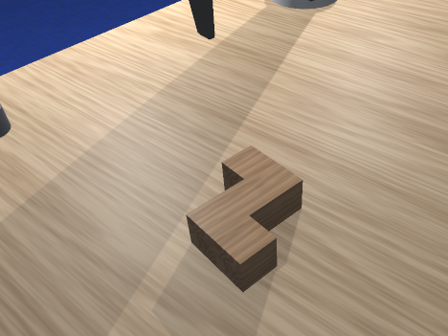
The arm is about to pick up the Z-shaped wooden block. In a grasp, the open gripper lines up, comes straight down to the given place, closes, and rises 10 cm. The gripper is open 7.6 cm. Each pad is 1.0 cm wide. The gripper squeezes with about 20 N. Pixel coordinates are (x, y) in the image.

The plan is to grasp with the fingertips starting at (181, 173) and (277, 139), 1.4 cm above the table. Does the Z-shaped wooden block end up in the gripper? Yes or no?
No
